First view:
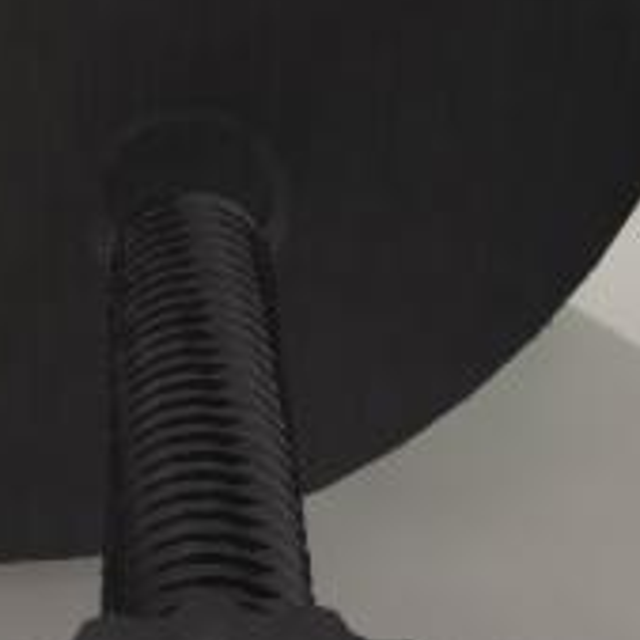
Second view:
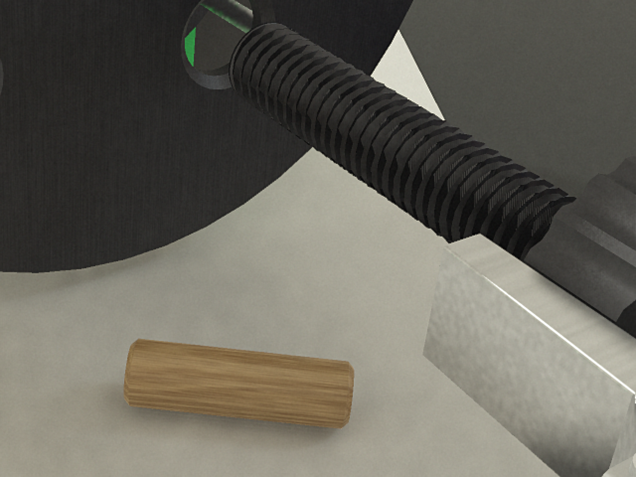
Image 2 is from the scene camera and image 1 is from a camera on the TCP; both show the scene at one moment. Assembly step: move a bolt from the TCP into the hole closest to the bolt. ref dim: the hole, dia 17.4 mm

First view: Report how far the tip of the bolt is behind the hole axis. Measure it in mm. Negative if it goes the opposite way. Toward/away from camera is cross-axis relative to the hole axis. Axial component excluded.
0.6
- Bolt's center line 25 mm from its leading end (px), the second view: [345, 115]
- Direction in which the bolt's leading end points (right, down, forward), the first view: [0.00, -0.55, 0.83]
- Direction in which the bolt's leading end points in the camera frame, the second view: [-0.60, -0.47, 0.65]
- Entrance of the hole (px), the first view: [187, 207]
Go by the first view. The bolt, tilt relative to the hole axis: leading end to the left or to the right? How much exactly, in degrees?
0 degrees
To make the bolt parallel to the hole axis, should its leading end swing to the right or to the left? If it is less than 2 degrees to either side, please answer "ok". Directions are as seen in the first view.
ok
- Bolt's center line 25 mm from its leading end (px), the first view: [196, 389]
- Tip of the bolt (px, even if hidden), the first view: [190, 260]
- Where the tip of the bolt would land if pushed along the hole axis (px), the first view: [187, 212]
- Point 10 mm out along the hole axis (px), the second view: [259, 56]
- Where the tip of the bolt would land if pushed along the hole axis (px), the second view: [229, 39]
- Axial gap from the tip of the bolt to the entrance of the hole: 11.0 mm
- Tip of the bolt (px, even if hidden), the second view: [262, 61]
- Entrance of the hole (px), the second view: [229, 36]
